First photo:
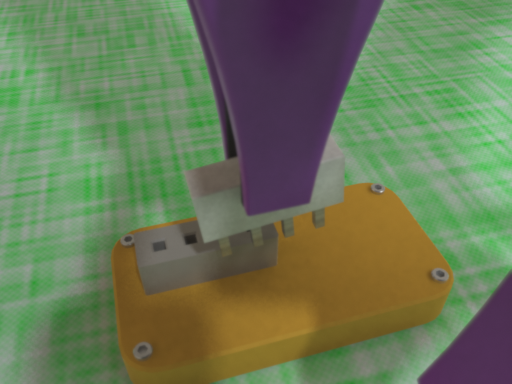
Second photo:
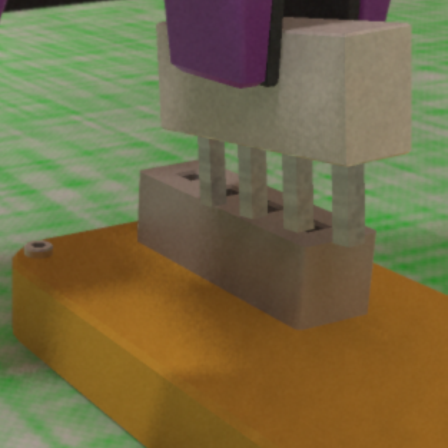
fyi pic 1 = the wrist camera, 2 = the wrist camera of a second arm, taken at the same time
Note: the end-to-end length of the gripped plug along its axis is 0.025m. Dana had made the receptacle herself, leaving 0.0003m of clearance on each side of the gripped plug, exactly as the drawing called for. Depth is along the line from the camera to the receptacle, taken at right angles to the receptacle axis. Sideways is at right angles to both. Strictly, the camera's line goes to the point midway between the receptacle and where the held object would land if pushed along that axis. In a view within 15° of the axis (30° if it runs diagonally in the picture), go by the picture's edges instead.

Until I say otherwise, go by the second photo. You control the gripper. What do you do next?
Tilt the gripped plug's top 5° to the right and 4° toward the viewer, pivoting on its lower end. Shift the gripped plug 3.7 mm to the left and 17.0 mm away from the viewer. Then guide it straight in.
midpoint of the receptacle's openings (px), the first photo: (205, 234)
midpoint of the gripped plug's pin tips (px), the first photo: (272, 237)
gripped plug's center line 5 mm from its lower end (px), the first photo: (271, 224)
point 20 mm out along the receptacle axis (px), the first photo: (199, 175)
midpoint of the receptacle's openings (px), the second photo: (247, 198)
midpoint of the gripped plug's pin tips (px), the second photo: (275, 221)
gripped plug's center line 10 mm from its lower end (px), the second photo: (273, 143)
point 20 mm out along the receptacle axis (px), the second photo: (256, 57)
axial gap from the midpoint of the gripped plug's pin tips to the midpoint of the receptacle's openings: 3.0 mm
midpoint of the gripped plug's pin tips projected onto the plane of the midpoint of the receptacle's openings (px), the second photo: (274, 244)
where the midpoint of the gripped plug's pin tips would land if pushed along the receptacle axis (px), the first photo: (272, 245)

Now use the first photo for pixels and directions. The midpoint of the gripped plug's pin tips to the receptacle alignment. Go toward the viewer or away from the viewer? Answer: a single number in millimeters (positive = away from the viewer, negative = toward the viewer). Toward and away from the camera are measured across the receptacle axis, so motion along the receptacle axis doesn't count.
4.7

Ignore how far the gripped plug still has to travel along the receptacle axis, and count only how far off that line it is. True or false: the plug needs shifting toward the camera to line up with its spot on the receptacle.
False
